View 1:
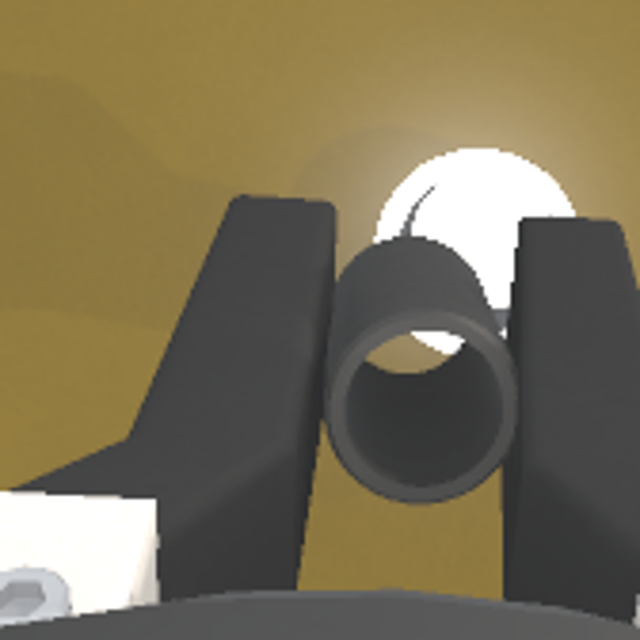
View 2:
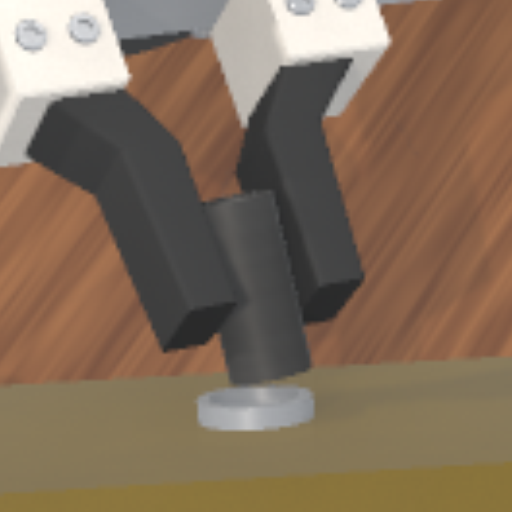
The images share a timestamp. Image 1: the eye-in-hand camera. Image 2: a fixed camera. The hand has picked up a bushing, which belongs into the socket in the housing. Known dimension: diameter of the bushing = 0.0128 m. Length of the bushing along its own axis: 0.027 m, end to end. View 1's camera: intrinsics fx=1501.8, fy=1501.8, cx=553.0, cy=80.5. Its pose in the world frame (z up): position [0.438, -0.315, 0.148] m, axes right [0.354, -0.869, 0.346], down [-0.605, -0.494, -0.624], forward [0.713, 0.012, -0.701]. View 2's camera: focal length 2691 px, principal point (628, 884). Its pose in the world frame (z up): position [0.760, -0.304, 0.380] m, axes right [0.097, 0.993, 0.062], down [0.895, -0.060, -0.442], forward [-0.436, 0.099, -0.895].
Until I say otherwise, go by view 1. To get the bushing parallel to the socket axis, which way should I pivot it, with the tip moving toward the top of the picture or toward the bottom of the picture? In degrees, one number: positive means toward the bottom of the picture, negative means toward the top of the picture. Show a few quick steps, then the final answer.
Tip at (408, 312)
20 mm back along its center line: (419, 380)
If it were straight, that would be at (388, 344)
The difference has a component of 37.3 px toward the bottom of the picture
At about 14.82 px/mm, that's 37.3 / 14.82 = 2.5 mm
Its back end leans asin(2.5 / 20) = 7° that way, so its tip points toward the top of the picture
=> 7
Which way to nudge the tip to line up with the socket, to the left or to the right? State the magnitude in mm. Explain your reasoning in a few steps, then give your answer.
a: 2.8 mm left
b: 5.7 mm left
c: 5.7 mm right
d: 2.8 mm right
Tip at (408, 312), socket at (478, 253)
Gap along the axis ≈ 1.7 mm
Pushed straight in, it lands at (409, 310)
Its miss has a component of 68.7 px to the left
Scale that way ≈ 12.15 px/mm
Offset = 68.7 / 12.15 = 5.7 mm
=> c
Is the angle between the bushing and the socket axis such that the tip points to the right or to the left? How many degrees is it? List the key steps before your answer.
Tip at (408, 312)
20 mm back along its center line: (419, 380)
If it were straight, that would be at (388, 344)
The difference has a component of 30.8 px to the right
At about 14.74 px/mm, that's 30.8 / 14.74 = 2.1 mm
Its back end leans asin(2.1 / 20) = 6° that way, so its tip points to the left
=> 6° left
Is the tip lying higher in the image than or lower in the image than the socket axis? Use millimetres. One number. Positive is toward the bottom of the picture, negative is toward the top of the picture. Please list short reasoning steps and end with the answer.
Tip at (408, 312), socket at (478, 253)
Gap along the axis ≈ 1.7 mm
Pushed straight in, it lands at (409, 310)
Its miss has a component of 56.9 px toward the bottom of the picture
Scale that way ≈ 12.19 px/mm
Offset = 56.9 / 12.19 = 4.7 mm
=> 4.7
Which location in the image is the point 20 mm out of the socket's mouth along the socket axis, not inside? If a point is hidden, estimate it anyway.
(472, 272)
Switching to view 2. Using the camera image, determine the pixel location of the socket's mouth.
(254, 396)
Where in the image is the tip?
(271, 375)
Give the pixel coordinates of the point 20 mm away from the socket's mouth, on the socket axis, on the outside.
(243, 260)
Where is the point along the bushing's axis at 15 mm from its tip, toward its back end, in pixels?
(248, 276)
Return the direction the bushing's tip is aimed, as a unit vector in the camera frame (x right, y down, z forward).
[0.19, 0.93, 0.33]
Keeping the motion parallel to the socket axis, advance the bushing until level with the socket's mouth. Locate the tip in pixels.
(272, 386)
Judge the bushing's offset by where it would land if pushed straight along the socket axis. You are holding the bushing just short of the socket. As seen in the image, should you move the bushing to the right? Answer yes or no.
No
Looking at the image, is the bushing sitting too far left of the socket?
No
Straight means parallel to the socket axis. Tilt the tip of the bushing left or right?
Left
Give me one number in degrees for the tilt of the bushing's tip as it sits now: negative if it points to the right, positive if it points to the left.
-9°
